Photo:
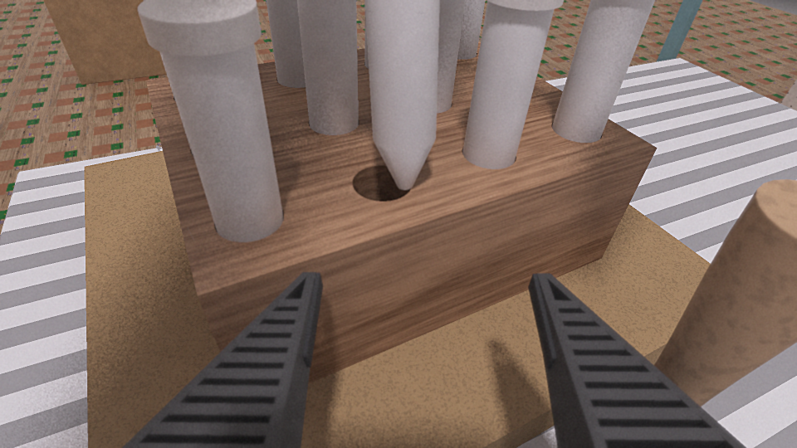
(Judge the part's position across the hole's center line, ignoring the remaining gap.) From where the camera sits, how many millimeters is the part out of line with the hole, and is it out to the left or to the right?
8.2 mm, to the right

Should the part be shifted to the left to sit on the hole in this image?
Yes

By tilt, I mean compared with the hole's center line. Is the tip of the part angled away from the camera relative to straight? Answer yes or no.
no

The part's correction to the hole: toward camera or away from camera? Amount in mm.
Away from camera, 2.1 mm.

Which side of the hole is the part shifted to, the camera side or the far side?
The camera side, 2.1 mm.

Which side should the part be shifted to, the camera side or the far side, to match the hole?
The far side, 2.1 mm.

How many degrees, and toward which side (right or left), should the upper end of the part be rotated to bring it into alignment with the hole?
4° to the right

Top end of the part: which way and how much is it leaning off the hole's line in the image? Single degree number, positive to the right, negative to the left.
-4°

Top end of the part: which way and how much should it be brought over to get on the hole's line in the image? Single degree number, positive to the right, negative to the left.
4°
